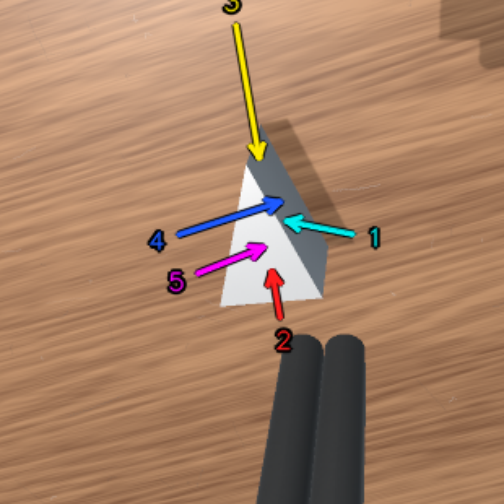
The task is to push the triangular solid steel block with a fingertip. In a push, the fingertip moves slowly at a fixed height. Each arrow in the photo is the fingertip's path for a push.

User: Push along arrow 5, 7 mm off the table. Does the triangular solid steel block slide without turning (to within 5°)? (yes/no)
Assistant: no
